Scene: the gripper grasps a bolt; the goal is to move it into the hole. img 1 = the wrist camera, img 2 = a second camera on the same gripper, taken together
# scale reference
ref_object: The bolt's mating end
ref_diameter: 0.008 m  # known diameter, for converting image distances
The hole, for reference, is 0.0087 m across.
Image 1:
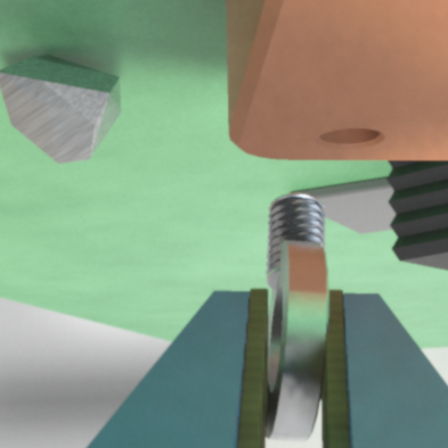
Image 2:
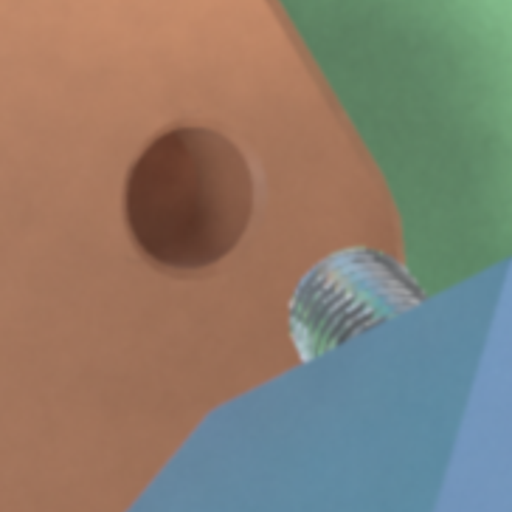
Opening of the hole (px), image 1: (350, 139)
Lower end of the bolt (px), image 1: (297, 207)
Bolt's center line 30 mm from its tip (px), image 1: (292, 414)
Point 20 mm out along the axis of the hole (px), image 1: (358, 278)
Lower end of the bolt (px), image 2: (350, 307)
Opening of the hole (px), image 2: (195, 198)
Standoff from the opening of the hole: 9.7 mm
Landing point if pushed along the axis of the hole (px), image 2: (272, 291)
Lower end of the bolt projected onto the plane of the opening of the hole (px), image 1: (294, 140)

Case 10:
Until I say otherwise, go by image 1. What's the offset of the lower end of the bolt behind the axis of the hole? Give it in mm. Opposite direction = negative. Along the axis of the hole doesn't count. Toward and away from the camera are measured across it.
-0.5

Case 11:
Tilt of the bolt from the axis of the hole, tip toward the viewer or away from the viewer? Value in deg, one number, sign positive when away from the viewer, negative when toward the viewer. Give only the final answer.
20.5

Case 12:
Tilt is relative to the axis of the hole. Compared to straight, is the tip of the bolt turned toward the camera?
No

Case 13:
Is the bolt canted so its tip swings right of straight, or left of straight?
Right

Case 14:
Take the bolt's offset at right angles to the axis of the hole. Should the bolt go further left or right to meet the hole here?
right

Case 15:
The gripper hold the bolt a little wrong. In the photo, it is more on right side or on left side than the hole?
Left side

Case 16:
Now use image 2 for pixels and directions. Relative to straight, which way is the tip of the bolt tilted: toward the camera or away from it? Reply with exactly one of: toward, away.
away
